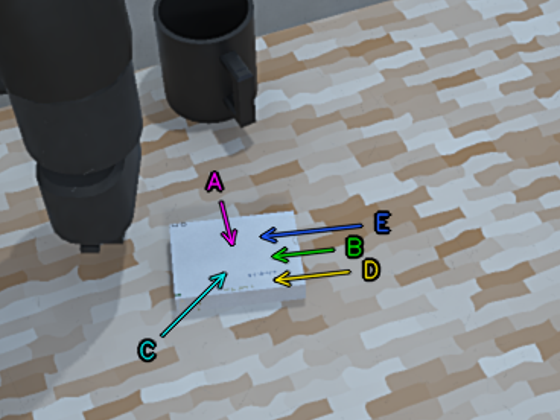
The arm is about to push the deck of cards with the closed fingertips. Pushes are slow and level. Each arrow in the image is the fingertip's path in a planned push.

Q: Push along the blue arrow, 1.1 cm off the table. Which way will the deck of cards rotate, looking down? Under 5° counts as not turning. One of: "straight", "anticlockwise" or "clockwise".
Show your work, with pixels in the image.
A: The push goes from (360, 225) to (262, 236).
In the image, it goes mostly left.
The center of mass is at (236, 260).
The push's line passes above the center of mass.
Pushing left, above the center of mass, turns it counterclockwise.
Answer: anticlockwise
